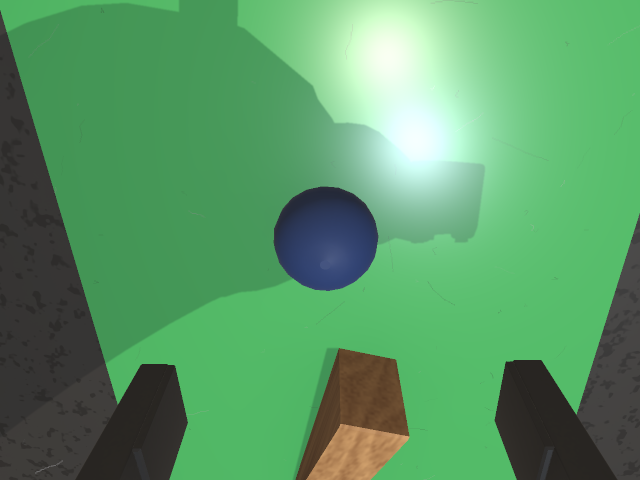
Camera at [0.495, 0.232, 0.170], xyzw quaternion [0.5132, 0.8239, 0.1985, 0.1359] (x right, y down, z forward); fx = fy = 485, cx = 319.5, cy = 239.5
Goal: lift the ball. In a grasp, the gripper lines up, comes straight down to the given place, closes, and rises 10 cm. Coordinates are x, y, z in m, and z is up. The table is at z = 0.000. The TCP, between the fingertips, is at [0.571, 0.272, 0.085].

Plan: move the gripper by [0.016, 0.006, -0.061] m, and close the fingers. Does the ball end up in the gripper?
No.

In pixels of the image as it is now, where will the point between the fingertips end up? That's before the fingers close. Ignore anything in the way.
[331, 303]

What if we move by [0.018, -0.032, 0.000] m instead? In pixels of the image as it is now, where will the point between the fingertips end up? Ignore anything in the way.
[184, 397]

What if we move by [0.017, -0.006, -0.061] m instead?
[299, 292]

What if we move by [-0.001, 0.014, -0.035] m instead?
[378, 319]
